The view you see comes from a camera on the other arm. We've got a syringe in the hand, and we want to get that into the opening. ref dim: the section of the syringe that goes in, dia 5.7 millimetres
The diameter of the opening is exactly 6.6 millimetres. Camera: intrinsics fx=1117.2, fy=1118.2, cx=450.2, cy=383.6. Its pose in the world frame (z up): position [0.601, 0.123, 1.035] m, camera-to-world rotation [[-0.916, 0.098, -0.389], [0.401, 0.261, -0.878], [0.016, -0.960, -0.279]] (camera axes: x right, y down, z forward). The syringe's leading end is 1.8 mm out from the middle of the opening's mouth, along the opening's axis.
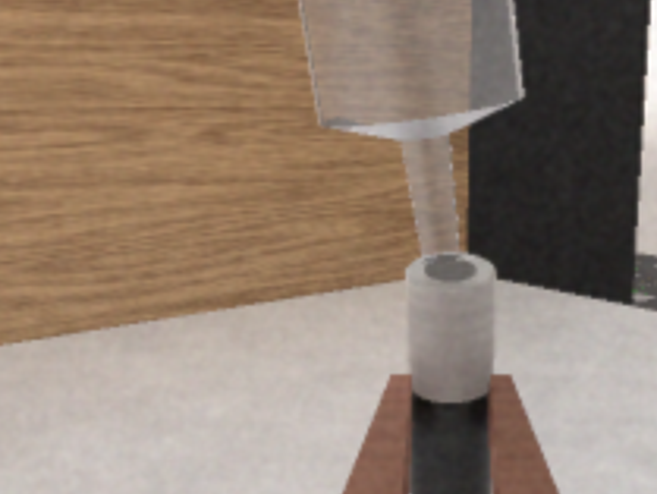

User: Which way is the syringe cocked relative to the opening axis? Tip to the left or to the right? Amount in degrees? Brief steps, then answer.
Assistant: Tip at [441, 258]
20 mm back along its center line: [417, 87]
If it were straight, that would be at [440, 92]
The difference has a component of 23.2 px to the left
At about 8.93 px/mm, that's 23.2 / 8.93 = 2.6 mm
Its rear end leans asin(2.6 / 20) = 7° that way, so its tip points to the right
Answer: 7° right
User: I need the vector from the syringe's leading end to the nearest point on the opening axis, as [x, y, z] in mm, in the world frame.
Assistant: [-1.3, -0.2, 0.2]
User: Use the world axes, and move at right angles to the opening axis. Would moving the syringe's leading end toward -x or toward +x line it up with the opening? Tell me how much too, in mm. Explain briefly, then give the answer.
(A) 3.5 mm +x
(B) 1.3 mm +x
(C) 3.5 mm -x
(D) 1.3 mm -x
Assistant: Move to the right ≈ 1.1 mm, along [-0.92, 0.40, 0.02]
Move further from the camera ≈ 0.7 mm, along [-0.38, -0.89, 0.25]
x: 1.1 × -0.92 + 0.7 × -0.38 = -1.3 mm
Answer: D
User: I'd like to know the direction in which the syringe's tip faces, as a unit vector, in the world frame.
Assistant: [-0.15, 0.02, -0.99]
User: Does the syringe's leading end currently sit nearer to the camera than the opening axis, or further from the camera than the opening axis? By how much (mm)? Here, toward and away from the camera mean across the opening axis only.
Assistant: 0.7 mm nearer
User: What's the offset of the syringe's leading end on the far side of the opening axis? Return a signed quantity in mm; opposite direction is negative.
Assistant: -0.7
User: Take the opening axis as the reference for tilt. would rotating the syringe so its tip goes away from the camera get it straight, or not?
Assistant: yes
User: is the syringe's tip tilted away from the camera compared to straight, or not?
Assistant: no
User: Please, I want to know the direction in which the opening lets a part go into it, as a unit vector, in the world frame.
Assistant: [-0.12, -0.23, -0.97]
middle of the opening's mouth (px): [450, 269]
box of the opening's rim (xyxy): [423, 258, 477, 281]
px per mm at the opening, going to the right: 8.3
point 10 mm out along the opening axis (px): [450, 191]
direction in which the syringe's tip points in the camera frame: [0.13, 0.94, 0.32]
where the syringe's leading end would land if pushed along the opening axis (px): [441, 272]
